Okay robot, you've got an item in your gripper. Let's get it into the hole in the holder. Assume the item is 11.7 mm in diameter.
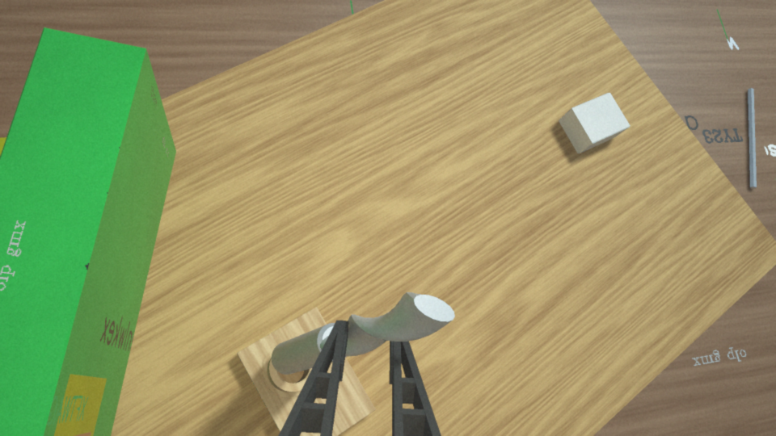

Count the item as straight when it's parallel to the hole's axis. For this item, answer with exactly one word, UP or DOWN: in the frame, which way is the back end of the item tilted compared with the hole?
UP
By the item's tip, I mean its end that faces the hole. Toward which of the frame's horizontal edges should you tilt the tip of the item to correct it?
Toward the top edge
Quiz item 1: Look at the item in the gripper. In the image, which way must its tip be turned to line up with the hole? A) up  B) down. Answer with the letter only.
A
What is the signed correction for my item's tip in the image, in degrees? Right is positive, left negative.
17°
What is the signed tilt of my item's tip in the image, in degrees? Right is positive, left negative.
-17°
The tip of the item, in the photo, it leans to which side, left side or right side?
left
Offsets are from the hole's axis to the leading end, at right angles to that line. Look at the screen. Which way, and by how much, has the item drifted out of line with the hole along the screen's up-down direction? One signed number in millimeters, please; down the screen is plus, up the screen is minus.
-2.5 mm
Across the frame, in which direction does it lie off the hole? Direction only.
left
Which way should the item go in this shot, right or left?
It should go right.
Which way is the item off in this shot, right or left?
It's off to the left.
